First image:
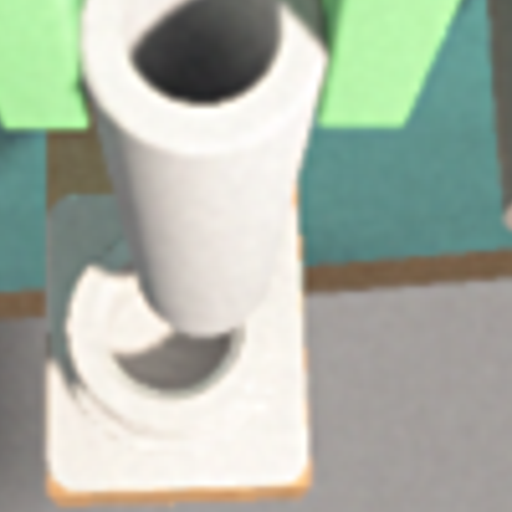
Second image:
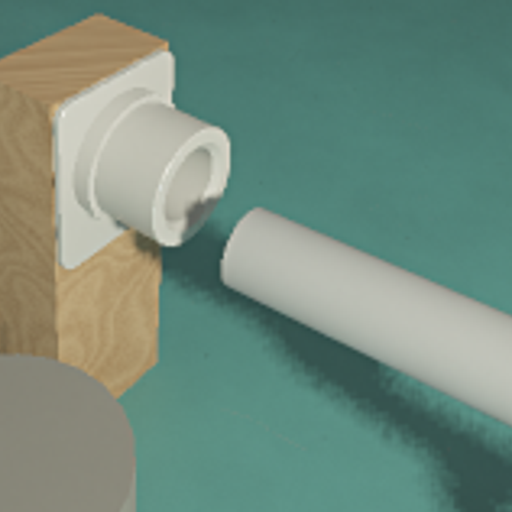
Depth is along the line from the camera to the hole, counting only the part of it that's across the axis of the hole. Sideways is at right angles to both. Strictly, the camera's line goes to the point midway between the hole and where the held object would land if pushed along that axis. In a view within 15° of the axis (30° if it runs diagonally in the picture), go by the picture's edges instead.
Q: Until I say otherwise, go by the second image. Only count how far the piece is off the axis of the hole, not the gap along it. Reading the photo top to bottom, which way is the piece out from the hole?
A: Toward the bottom
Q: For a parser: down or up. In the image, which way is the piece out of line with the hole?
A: down
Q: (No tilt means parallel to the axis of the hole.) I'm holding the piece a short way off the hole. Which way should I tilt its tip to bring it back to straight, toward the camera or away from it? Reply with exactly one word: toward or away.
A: toward
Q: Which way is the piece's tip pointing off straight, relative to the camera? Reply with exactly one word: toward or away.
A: away
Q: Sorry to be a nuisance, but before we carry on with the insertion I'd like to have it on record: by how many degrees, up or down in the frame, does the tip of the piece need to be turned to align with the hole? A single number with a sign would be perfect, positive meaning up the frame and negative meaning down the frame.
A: +2°
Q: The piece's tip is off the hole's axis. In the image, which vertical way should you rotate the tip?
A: Up
